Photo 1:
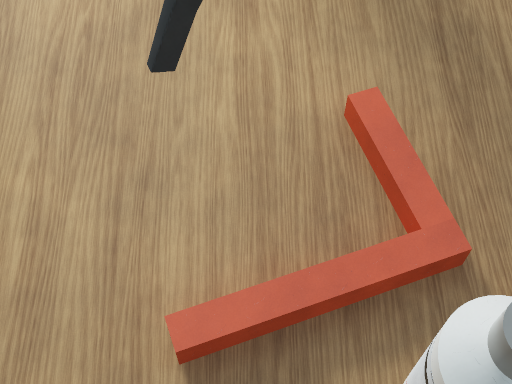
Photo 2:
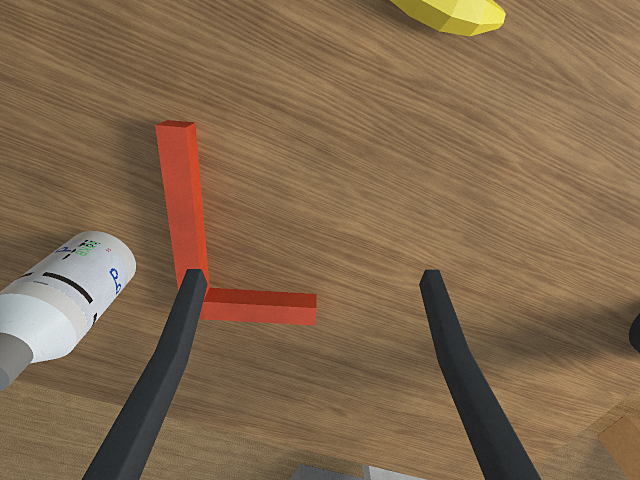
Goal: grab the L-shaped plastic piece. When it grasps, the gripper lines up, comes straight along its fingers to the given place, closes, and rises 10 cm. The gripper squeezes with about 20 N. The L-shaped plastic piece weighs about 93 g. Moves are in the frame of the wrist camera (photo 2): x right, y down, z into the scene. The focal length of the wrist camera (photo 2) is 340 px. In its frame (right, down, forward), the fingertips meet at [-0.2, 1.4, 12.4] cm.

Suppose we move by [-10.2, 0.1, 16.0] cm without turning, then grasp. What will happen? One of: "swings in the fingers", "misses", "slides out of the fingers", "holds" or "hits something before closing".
holds
